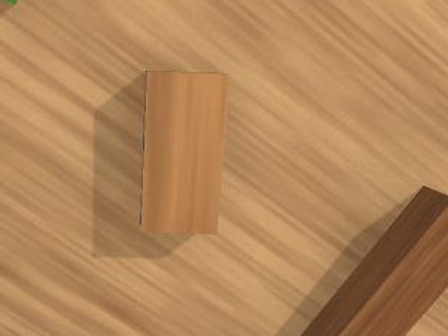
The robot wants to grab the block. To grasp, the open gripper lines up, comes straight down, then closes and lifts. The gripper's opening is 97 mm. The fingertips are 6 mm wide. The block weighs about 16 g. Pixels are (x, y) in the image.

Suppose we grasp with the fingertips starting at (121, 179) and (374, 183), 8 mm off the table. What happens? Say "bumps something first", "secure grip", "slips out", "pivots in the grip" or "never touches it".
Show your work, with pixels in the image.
Way in: clear.
The fingers overlap it by 8 mm from their tips.
Width at the pads: 32 mm
Once gripped, the pads press on it about 20° from head-on.
Weight: about 16 g
Center of mass: (181, 153), 11 mm horizontally from the middle of where it's gripped
The pads can hold that.
Answer: secure grip
